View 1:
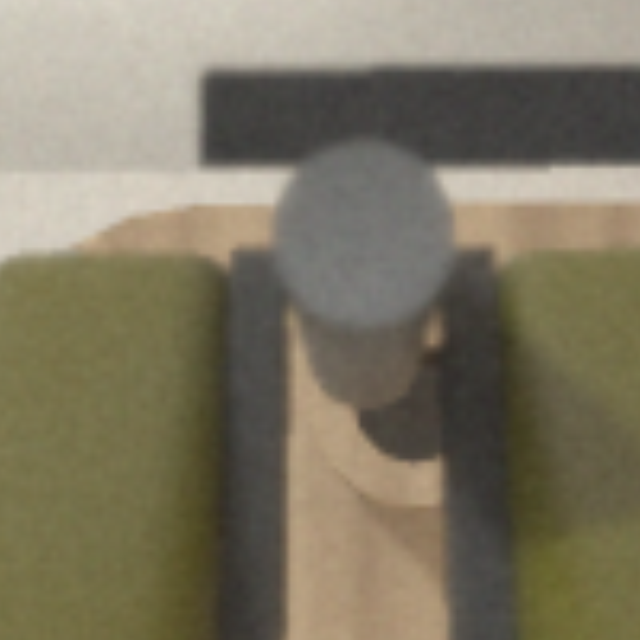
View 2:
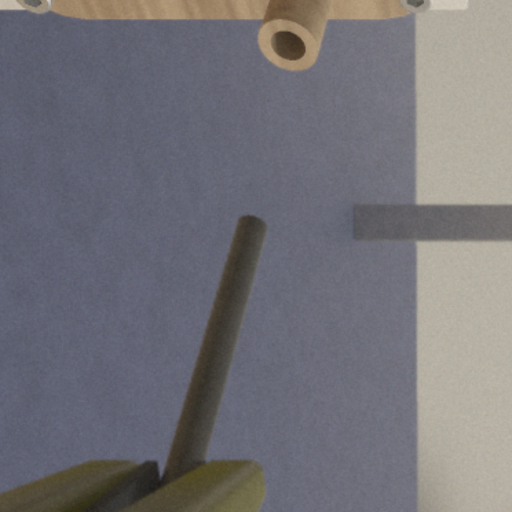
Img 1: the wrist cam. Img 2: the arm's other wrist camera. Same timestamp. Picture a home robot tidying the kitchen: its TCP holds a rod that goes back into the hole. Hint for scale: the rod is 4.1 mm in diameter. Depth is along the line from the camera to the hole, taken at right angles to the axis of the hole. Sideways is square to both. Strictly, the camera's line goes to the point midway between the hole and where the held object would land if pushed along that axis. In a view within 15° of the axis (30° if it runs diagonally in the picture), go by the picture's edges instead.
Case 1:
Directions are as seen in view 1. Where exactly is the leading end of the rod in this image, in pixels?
[364, 353]
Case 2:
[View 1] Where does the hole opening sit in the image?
[414, 402]
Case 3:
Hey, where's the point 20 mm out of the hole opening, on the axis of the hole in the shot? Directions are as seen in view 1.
[419, 386]
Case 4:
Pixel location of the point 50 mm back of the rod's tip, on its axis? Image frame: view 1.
[363, 268]
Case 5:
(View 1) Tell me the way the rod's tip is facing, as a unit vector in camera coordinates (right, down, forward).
[0.01, 0.06, 1.00]
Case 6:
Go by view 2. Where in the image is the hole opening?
[288, 45]
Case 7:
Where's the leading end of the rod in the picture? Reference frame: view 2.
[252, 225]
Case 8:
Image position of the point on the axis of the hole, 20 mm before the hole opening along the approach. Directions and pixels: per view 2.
[263, 127]
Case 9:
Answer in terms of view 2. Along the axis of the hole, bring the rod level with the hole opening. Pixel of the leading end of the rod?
[302, 48]
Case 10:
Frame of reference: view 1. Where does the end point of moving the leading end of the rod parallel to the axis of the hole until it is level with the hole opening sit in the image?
[364, 391]
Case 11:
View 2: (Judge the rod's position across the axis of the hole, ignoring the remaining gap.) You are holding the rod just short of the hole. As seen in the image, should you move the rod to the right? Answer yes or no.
No
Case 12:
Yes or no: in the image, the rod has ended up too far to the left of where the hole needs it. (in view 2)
No
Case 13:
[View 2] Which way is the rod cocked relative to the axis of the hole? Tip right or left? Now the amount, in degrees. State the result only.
0°
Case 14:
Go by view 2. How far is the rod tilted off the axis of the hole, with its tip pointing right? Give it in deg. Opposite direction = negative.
0
